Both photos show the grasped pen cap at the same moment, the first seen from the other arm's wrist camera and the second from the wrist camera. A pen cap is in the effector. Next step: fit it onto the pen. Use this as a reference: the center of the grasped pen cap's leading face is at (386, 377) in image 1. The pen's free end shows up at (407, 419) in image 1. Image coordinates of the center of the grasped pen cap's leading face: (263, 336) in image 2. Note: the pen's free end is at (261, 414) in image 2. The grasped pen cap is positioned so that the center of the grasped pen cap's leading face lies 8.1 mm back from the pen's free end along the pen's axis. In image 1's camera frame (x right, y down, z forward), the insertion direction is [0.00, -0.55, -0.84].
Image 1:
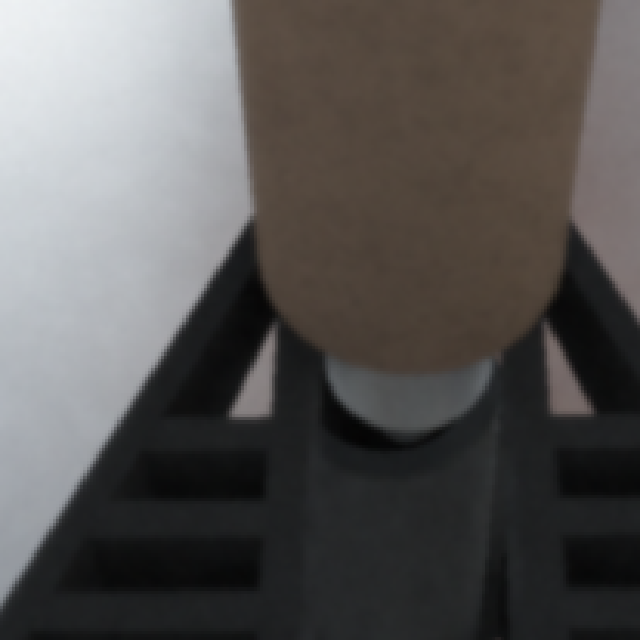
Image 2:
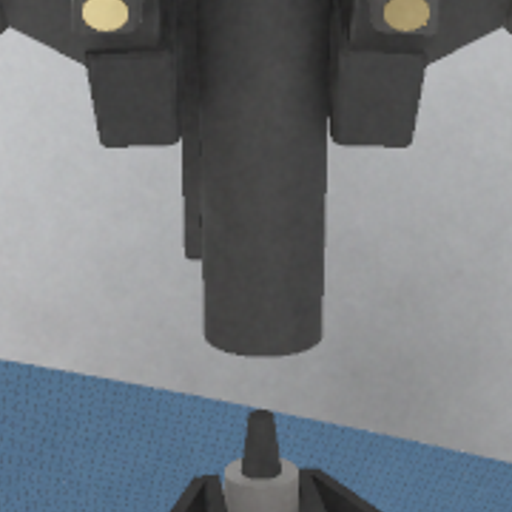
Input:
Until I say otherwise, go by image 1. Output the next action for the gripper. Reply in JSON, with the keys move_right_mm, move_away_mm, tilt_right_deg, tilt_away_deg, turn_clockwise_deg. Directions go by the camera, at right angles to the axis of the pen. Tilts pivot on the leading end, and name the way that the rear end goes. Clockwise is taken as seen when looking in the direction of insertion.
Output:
{"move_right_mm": 1.4, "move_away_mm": -7.3, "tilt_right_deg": 0, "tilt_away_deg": 3, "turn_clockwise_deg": 0}
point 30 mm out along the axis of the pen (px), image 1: (403, 601)
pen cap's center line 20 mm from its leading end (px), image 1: (387, 516)
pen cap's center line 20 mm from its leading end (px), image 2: (263, 188)
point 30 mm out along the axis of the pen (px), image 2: (260, 179)
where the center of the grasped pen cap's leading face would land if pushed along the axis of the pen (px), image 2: (263, 394)
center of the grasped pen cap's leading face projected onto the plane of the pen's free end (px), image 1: (386, 317)
